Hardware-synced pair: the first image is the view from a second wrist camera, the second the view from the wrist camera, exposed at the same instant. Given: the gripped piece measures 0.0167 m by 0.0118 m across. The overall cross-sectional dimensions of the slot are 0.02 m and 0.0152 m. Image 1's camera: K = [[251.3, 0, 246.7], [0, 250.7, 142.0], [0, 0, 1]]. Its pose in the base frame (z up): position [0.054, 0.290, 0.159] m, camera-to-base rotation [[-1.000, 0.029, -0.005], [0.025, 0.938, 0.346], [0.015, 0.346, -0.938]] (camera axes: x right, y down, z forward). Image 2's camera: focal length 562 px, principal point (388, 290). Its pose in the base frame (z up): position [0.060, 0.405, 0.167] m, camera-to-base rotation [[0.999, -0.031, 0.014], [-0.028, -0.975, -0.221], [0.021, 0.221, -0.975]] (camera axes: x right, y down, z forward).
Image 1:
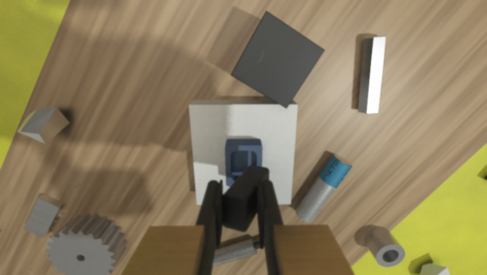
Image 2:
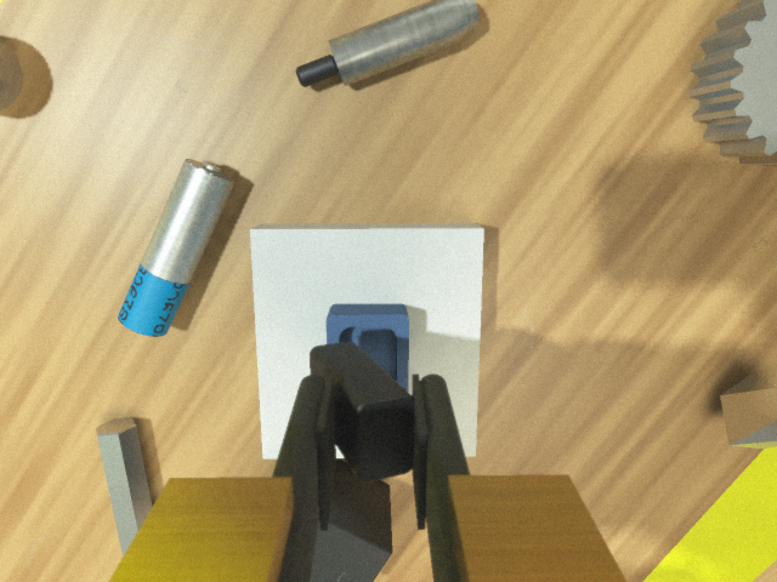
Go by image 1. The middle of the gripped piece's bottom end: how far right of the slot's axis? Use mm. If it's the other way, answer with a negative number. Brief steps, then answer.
Tip at (258, 179), slot at (243, 166)
Gap along the axis ≈ 13.1 mm
Pushed straight in, it lands at (257, 169)
Its miss has a component of 13.5 px right
Scale that way ≈ 1.72 px/mm
Offset = 13.5 / 1.72 = 7.8 mm
=> 7.8
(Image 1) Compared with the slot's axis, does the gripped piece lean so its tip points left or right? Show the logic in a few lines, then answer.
Tip at (258, 179)
30 mm back along its center line: (236, 210)
If it were straight, that would be at (262, 214)
The difference has a component of 25.7 px left
At about 2.34 px/mm, that's 25.7 / 2.34 = 11.0 mm
Its rear end leans asin(11.0 / 30) = 22° that way, so its tip points right
=> right
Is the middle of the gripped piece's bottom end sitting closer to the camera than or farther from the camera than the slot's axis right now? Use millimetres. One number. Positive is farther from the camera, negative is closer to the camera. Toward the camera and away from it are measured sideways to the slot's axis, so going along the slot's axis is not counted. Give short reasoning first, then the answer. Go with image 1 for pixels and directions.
Image 1: tip at (258, 179), slot at (243, 166)
Image 2: tip at (333, 375), slot at (368, 363)
Let g be the gap along the axis, d the offset away from image 1's camera, and s the offset to the right in image 1
s ≈ 7.9 mm
In image 1 it looks 7.2 mm out along the axis: 0.43 g + 0.9 d - 0.06 s = 7.2
In image 2 it looks 3.3 mm out along the axis: 0.34 g - 0.93 d + 0.1 s = 3.3
Solving: g = 13.3 mm, d = 2.2 mm
=> 2.2
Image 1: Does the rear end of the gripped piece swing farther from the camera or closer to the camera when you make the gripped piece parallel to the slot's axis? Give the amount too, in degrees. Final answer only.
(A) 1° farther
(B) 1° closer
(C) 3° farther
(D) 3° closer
C
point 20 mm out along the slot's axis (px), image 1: (243, 183)
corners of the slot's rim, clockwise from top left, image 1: (230, 150), (257, 150), (256, 181), (231, 181)
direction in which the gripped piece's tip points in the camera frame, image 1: [0.35, -0.30, 0.89]
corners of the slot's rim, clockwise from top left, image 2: (338, 326), (396, 326), (396, 398), (339, 398)
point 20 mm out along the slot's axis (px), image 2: (366, 393)
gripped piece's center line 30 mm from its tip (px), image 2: (380, 432)
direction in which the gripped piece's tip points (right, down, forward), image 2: [-0.39, -0.23, 0.89]
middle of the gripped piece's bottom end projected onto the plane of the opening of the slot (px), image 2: (337, 357)
